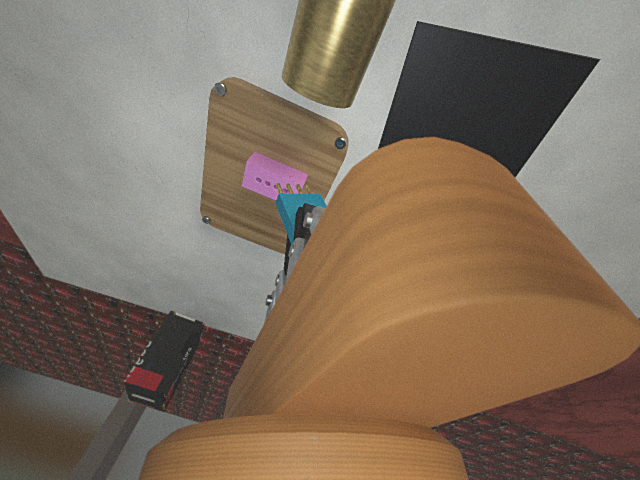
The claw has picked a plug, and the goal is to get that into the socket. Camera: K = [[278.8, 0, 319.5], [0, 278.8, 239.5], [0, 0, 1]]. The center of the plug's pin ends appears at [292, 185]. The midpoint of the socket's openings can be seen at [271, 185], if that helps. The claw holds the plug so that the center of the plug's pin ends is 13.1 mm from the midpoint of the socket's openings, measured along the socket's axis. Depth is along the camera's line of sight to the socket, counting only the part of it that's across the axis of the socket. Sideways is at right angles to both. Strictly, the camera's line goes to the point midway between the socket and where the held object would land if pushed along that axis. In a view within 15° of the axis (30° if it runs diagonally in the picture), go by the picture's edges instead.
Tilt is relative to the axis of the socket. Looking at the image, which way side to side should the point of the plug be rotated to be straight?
Right
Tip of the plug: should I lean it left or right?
Right.
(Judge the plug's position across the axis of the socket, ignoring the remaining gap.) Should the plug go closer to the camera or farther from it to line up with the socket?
Farther
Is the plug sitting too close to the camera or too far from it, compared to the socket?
Too close
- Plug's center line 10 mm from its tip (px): [299, 200]
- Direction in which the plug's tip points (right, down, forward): [-0.36, -0.79, 0.50]
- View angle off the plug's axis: 47.5°
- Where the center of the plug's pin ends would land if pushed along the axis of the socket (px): [298, 171]
